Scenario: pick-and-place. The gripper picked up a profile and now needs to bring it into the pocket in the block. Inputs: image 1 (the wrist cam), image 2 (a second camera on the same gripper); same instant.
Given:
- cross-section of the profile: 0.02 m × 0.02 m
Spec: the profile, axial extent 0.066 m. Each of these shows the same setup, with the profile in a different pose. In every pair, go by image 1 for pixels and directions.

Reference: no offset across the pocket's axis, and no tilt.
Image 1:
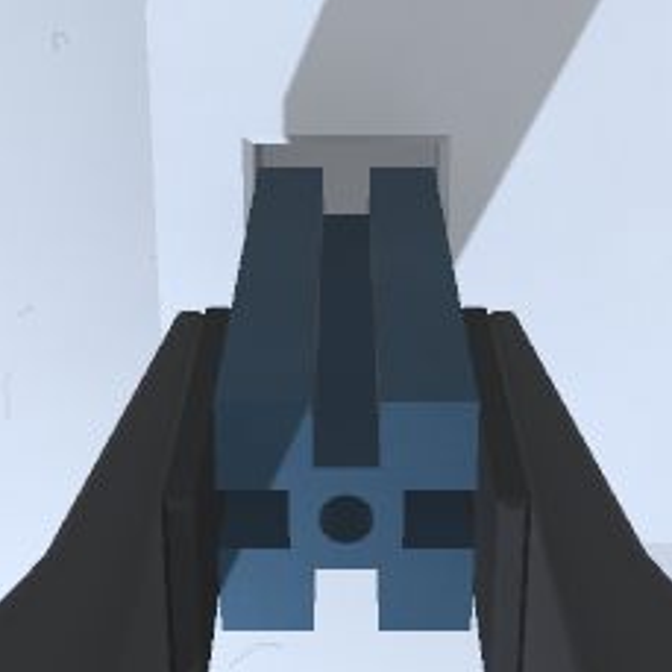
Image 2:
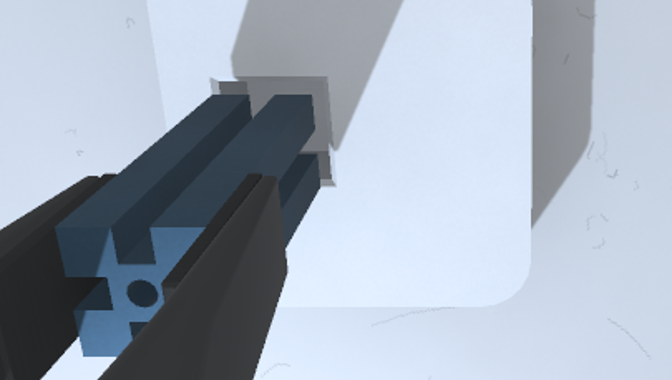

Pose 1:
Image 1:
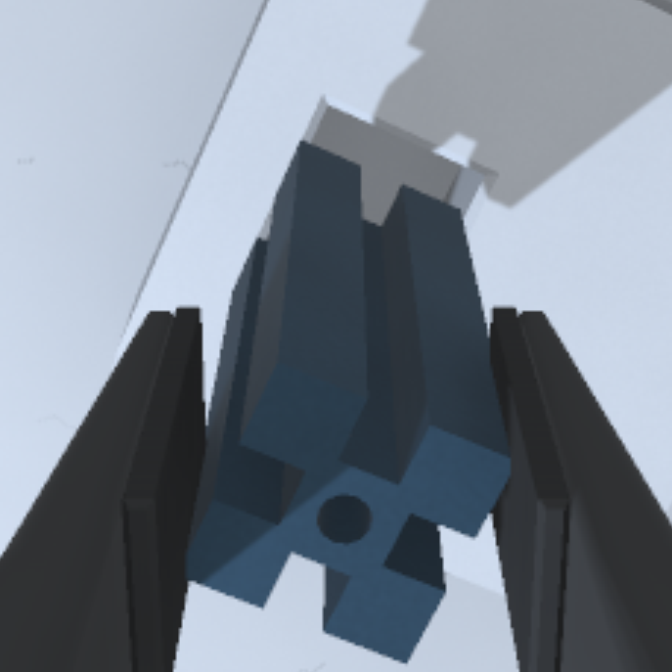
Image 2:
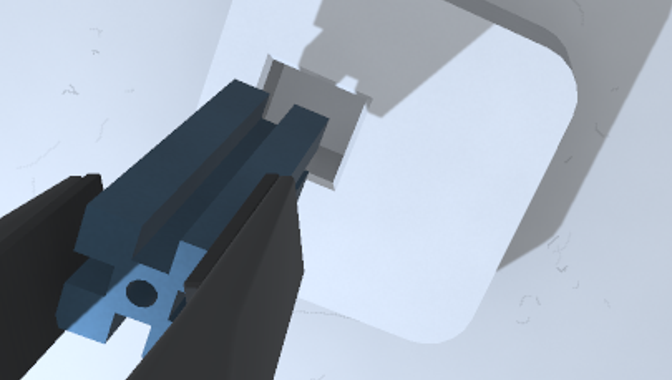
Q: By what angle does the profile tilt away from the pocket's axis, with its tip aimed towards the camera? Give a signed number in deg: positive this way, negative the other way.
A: 1
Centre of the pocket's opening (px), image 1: (370, 219)

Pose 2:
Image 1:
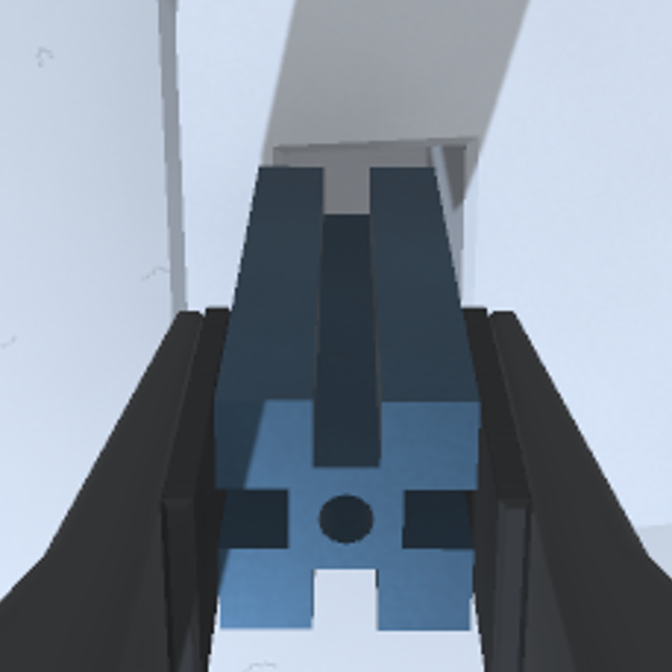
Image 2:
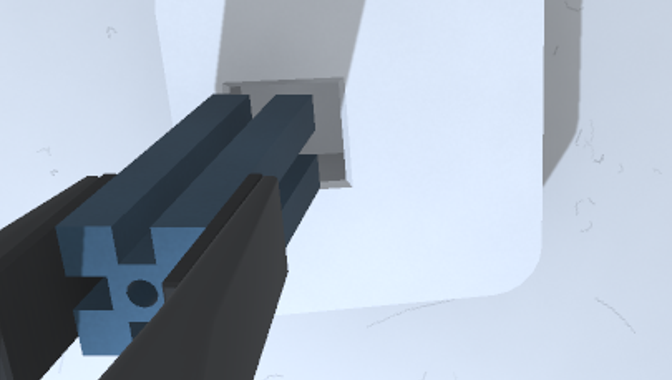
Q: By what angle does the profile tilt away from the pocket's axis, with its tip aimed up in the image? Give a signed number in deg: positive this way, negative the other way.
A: 0
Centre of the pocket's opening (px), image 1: (376, 241)

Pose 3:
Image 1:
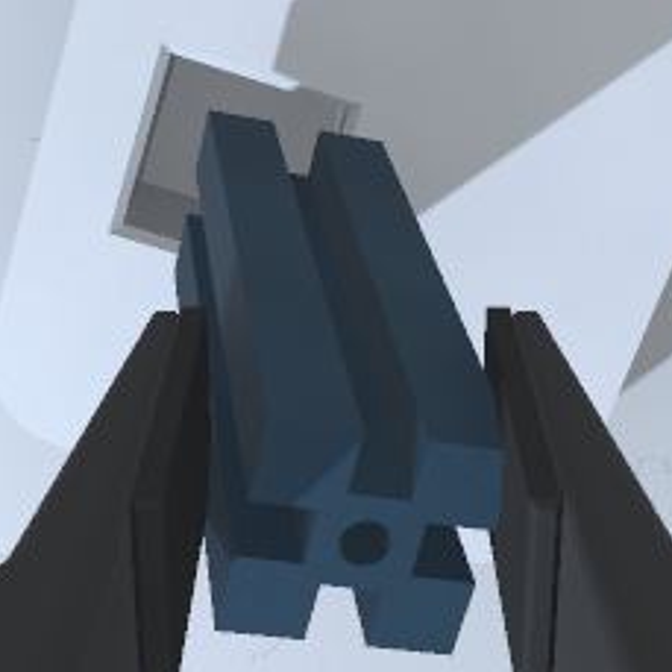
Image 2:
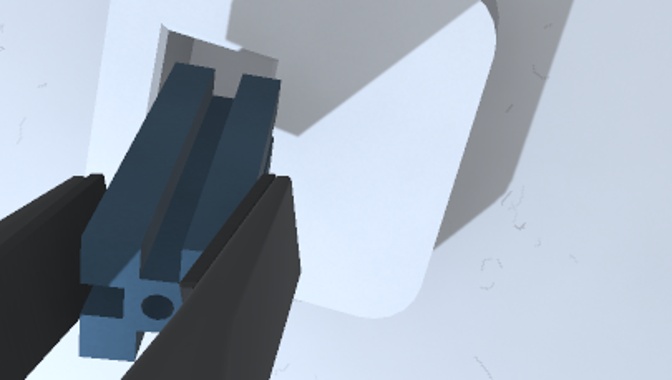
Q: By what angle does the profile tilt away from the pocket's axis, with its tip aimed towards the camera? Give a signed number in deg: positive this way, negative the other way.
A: 5
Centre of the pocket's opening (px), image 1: (233, 170)
